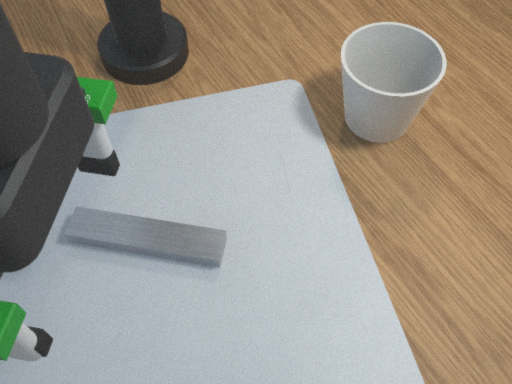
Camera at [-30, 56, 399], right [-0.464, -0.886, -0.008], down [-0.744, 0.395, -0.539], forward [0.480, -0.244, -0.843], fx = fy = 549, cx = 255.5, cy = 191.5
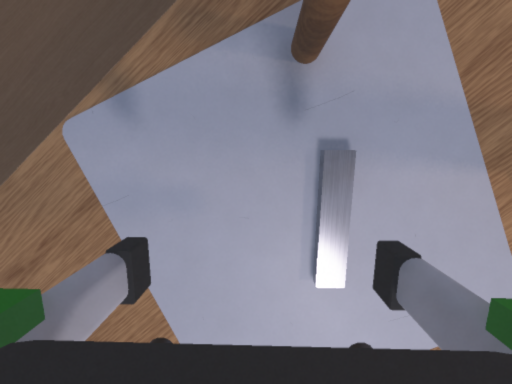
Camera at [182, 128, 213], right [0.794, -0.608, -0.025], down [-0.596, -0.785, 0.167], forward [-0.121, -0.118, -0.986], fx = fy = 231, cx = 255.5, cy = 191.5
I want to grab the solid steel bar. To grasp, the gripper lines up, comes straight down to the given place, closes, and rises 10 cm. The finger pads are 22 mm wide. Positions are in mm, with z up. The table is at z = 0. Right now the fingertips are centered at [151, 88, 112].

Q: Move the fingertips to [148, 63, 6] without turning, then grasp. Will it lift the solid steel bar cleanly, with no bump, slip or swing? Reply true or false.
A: false

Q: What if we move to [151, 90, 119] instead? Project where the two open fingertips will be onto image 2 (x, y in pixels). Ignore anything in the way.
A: [138, 265] and [379, 269]

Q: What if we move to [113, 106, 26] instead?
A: [151, 223] and [274, 225]

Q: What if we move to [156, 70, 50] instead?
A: [209, 237] and [352, 239]

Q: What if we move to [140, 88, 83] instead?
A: [159, 249] and [334, 252]
